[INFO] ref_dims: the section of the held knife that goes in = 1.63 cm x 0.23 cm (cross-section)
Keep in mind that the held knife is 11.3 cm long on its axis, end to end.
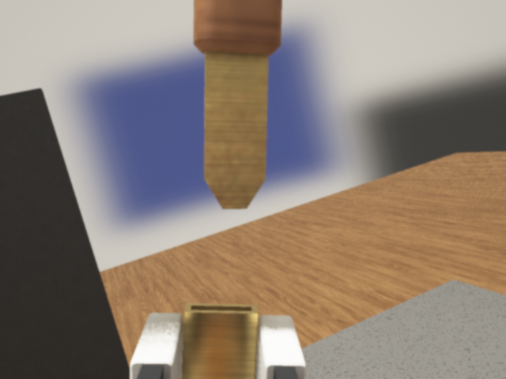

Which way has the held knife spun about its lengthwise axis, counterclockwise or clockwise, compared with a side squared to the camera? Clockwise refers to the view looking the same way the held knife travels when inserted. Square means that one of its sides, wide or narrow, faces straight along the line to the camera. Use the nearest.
Counterclockwise
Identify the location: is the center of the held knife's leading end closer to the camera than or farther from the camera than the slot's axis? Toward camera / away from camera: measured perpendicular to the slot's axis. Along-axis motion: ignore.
Closer
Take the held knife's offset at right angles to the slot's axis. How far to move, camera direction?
5.0 mm away from the camera.
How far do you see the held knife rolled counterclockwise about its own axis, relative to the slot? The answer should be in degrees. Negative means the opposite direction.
+10
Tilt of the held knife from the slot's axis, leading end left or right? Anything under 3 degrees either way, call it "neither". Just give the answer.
neither
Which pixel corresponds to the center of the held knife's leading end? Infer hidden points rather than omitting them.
(234, 208)
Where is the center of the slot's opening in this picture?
(221, 308)
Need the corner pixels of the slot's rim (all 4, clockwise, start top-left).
(191, 305), (251, 306), (252, 311), (190, 309)
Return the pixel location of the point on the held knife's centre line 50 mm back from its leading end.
(237, 15)
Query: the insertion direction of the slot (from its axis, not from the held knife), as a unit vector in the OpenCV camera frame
[-0.04, 0.99, 0.11]
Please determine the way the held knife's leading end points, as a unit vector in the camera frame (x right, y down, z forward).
[-0.02, 0.99, 0.13]
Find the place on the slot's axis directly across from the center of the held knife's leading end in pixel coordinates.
(225, 205)
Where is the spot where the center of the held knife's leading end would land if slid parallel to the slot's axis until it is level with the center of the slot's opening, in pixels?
(230, 315)
